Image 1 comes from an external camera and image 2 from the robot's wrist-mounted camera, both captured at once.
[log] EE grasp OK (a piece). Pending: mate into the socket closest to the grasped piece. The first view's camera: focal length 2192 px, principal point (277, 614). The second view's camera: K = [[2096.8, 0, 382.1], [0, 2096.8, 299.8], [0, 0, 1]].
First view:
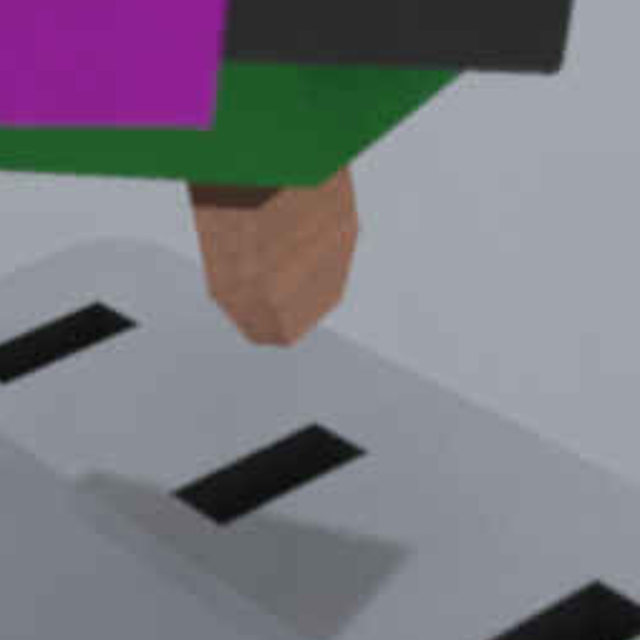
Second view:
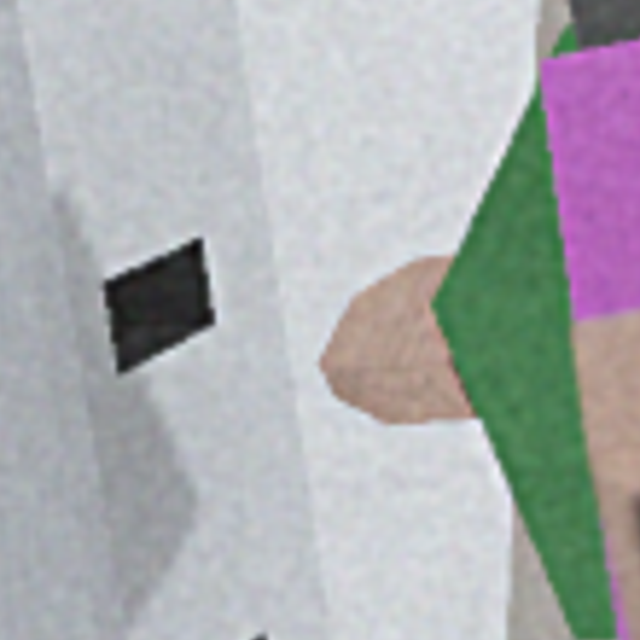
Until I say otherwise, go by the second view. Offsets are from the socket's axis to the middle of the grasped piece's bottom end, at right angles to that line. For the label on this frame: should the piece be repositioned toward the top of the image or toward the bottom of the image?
Top
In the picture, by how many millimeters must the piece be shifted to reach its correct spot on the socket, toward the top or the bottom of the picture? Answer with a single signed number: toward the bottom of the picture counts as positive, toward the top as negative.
-4.0 mm
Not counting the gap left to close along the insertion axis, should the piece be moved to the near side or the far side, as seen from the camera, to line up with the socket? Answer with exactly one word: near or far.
near
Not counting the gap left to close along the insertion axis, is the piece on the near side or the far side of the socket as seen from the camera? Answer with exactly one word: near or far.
far
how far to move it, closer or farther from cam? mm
closer, 3.2 mm
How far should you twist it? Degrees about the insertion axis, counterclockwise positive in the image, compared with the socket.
-23.1
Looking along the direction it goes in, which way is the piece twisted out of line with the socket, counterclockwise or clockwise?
It's twisted 23.1° counterclockwise out of line.
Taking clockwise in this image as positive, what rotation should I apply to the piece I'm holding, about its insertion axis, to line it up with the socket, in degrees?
+23.1°
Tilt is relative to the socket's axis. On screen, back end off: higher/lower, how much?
Higher, 3.9°
